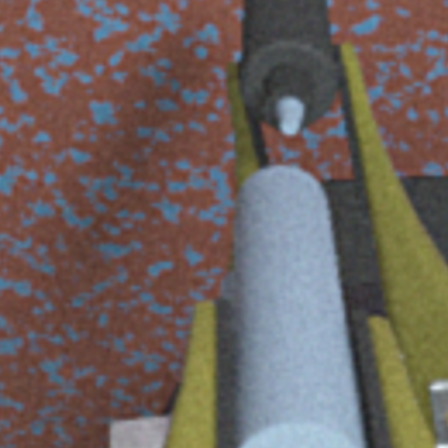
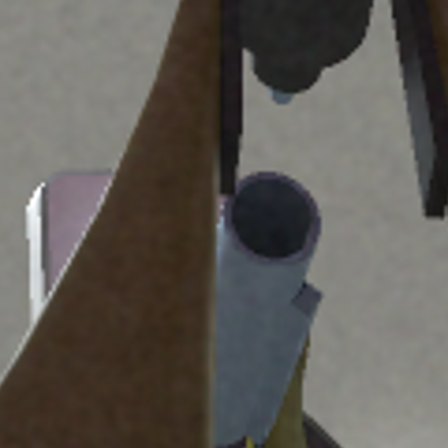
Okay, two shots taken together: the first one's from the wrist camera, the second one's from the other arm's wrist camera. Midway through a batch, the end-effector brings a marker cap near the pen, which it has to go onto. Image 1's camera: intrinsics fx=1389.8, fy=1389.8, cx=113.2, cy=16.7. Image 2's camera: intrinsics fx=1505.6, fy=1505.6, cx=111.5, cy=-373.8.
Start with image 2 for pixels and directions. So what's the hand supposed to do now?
Tilt the marker cap's tail end 3 degrees right and 7 degrees to the near side, pivoting on its leading end. Move the marker cap 1.2 mm left and 1.2 mm to the near side. Then slide it straight on.
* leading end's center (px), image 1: (281,208)
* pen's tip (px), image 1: (290,127)
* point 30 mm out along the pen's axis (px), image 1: (295,246)
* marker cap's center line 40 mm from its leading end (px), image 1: (292,377)
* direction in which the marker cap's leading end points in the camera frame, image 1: [0.09, -0.24, 0.97]
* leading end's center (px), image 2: (272,217)
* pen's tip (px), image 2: (281,95)
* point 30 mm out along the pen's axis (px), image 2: (253,262)
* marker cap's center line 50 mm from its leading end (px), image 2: (223,385)
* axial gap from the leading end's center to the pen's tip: 22.7 mm
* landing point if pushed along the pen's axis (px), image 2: (294,87)
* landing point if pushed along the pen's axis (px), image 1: (279,121)
